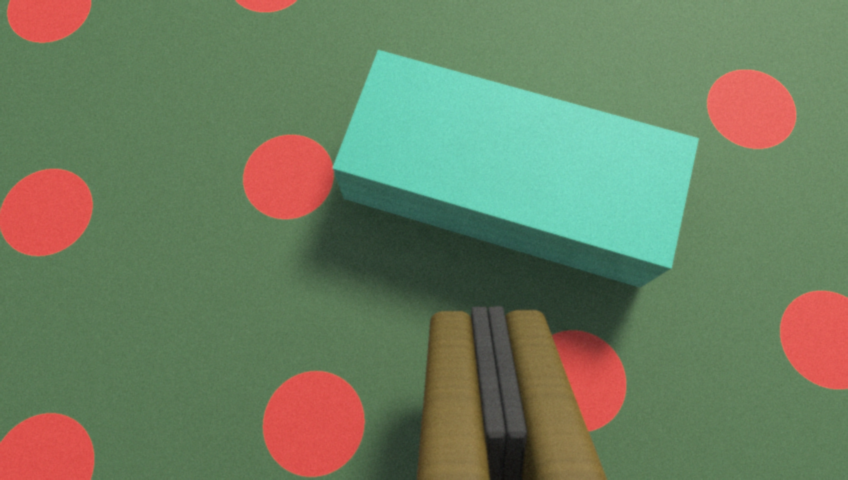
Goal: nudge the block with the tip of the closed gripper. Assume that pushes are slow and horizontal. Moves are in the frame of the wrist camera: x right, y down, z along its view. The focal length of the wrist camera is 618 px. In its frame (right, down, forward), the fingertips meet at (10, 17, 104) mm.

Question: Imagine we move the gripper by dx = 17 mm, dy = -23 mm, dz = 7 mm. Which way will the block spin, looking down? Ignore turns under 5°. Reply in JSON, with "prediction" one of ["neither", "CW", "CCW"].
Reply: {"prediction": "CCW"}
